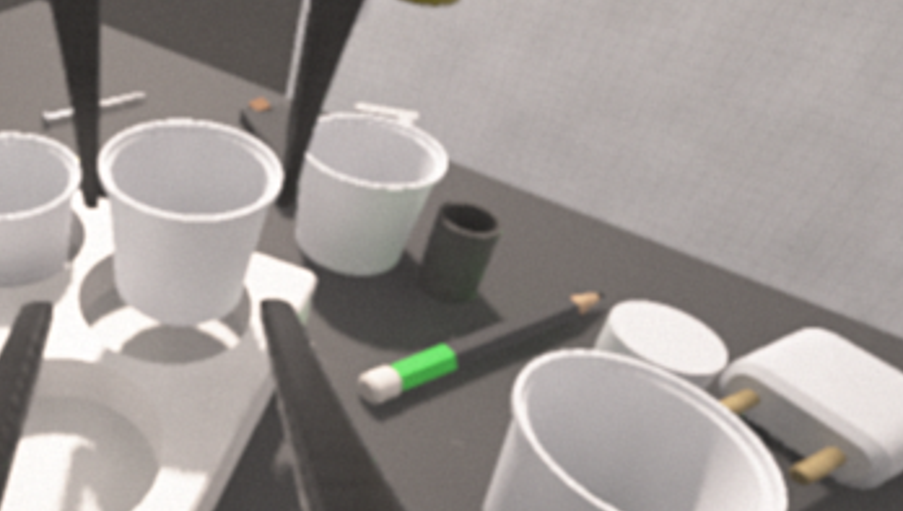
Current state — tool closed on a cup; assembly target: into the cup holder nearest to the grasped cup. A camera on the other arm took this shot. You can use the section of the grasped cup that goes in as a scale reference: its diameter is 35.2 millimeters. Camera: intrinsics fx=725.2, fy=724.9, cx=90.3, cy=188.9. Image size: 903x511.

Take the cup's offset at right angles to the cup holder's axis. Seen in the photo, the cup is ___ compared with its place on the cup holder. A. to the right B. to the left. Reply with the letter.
A

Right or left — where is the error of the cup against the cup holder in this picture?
Right

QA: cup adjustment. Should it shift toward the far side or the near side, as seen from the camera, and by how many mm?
Near side, 3.2 mm
